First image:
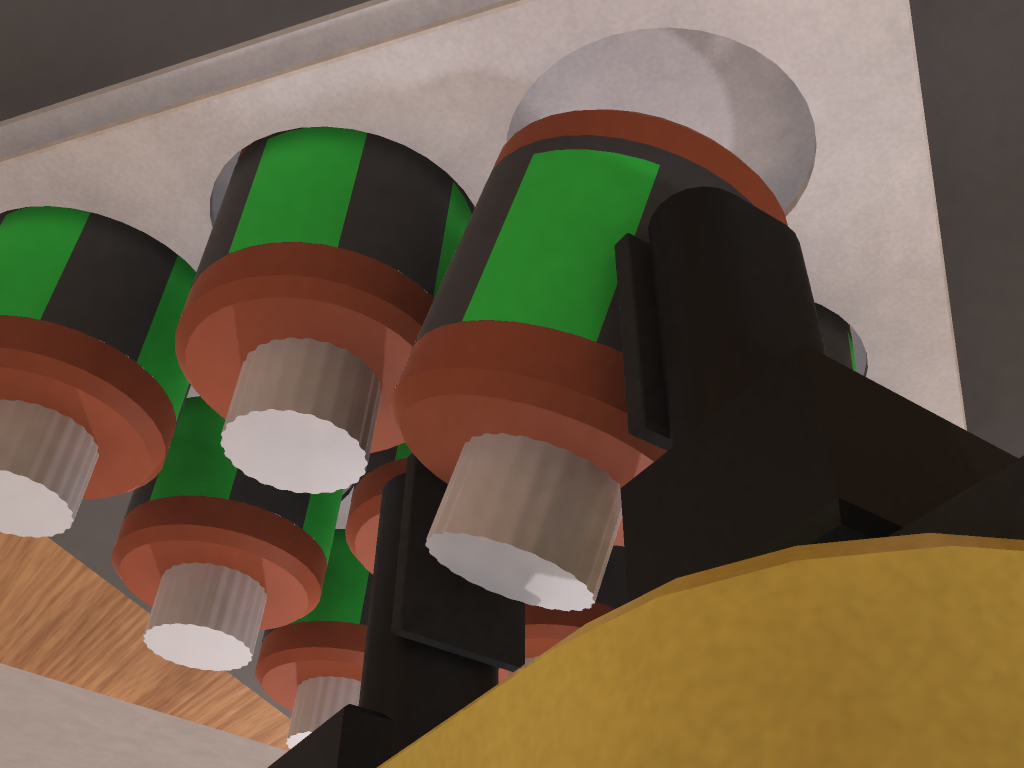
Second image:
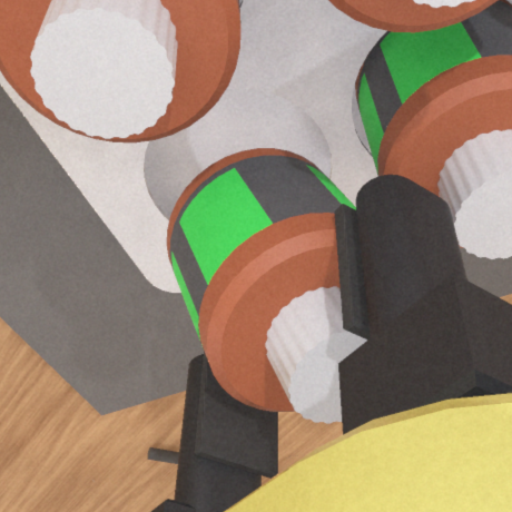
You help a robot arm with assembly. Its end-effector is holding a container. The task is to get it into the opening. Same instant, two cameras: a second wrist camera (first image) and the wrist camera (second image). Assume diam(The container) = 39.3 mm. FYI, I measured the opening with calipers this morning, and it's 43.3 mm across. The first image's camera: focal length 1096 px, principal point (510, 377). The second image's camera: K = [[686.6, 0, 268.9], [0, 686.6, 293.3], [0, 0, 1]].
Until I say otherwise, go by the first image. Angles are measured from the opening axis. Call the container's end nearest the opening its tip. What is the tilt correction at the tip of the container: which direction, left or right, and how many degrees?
Left, 15.6°
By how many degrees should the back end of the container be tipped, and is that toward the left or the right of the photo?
15.6°, toward the right.
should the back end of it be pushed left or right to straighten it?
right
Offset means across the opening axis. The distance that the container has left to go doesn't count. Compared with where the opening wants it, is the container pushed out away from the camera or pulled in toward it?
Pulled in
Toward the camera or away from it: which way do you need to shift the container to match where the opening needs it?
Away
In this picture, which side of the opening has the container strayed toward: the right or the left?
It has strayed toward the left.
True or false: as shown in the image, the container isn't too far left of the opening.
False
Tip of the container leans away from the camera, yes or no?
No
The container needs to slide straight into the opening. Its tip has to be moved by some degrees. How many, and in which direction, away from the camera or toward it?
9.6 degrees, away from the camera.
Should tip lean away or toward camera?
away
